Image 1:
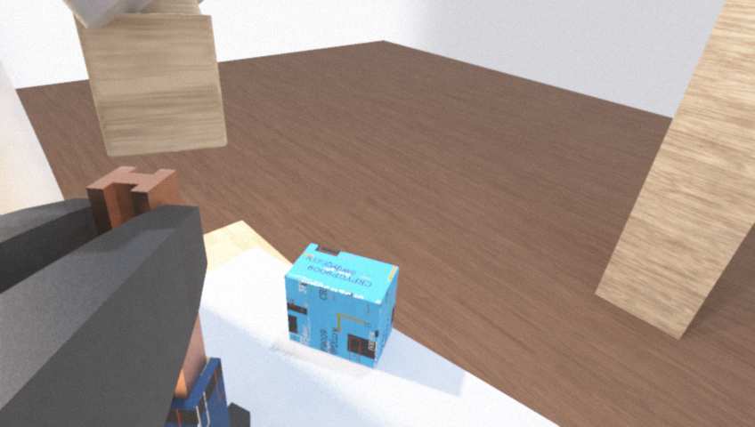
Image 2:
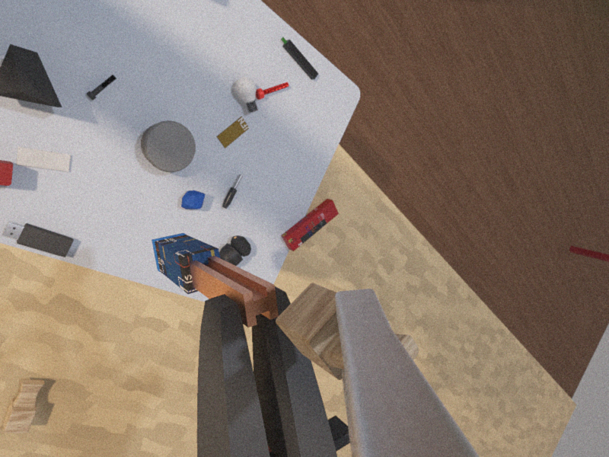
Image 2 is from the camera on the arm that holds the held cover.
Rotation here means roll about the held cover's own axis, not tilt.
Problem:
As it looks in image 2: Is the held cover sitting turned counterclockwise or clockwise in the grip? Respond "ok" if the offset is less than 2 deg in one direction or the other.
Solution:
counterclockwise
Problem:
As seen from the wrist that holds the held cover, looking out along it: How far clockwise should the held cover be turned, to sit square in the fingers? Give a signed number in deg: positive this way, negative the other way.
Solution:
29
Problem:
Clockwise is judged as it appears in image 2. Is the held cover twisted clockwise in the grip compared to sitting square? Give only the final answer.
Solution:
no
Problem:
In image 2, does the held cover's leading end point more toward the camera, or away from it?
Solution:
away
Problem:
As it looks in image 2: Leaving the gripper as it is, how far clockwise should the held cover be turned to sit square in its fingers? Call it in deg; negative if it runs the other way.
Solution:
29
